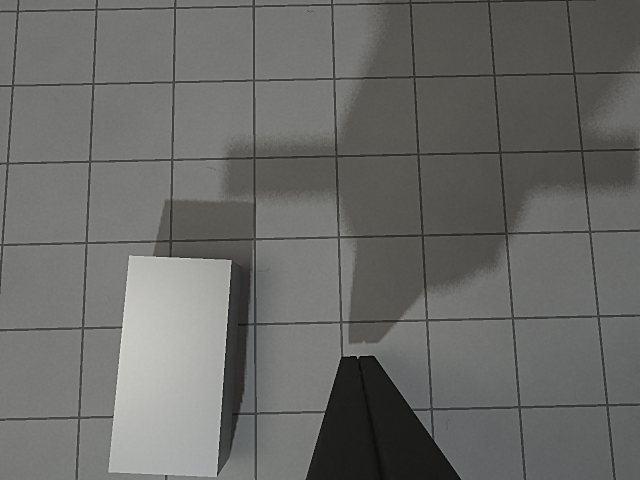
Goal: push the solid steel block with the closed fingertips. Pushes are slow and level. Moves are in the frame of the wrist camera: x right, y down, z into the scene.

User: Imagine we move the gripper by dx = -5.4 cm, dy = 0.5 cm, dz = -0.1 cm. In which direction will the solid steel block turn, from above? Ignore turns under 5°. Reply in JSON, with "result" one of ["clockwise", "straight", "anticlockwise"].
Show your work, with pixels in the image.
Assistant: The push goes from (357, 368) to (159, 387).
In the image, it goes mostly left.
The center of mass is at (181, 360).
The push's line passes below the center of mass.
Pushing left, below the center of mass, turns it clockwise.
Answer: {"result": "clockwise"}
